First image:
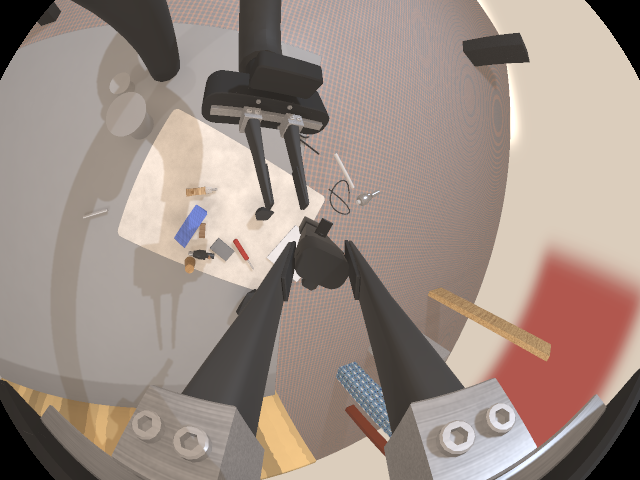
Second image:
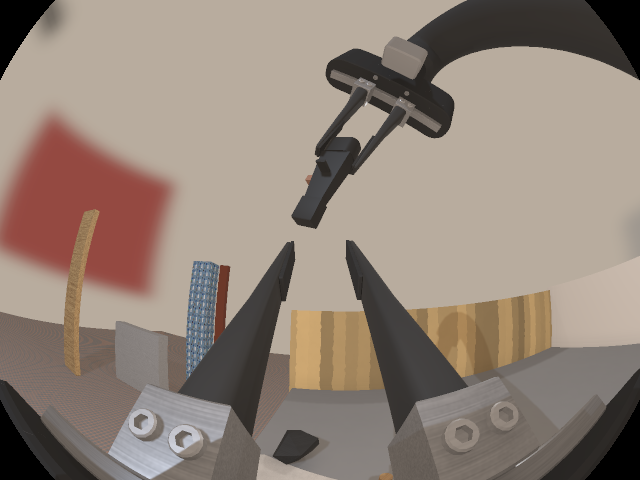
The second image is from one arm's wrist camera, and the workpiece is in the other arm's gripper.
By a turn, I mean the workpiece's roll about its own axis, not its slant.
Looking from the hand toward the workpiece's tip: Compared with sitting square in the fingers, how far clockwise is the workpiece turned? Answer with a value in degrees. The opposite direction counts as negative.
30
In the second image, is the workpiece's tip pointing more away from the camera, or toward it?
toward
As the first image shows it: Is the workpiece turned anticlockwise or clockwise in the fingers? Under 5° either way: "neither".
clockwise
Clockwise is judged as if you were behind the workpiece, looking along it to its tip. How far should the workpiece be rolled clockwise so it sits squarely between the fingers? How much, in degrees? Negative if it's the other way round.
-30
